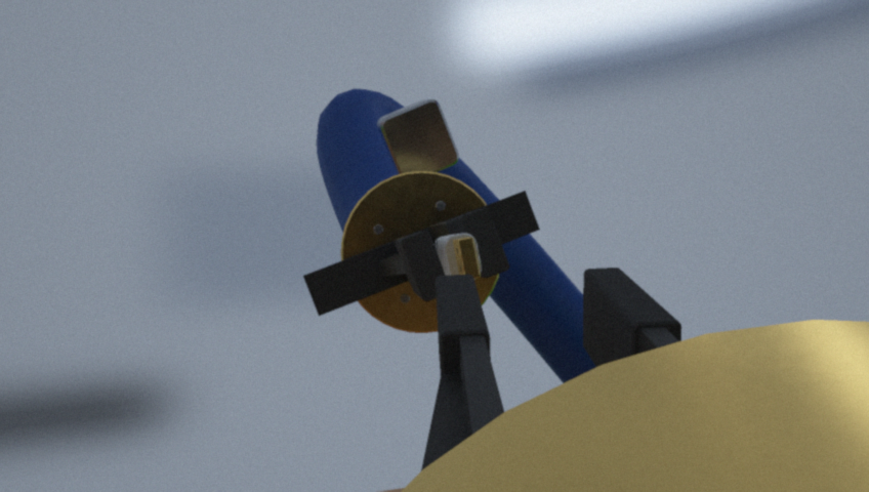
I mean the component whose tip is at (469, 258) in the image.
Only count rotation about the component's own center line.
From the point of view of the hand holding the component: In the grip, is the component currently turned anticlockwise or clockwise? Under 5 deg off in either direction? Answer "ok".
Anticlockwise
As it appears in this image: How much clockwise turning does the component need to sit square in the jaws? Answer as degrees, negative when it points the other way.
-10
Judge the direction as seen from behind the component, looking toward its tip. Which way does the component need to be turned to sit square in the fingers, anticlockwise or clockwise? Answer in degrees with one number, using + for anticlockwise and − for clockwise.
-10
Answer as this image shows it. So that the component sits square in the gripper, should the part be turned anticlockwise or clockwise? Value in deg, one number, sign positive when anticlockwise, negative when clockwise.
10
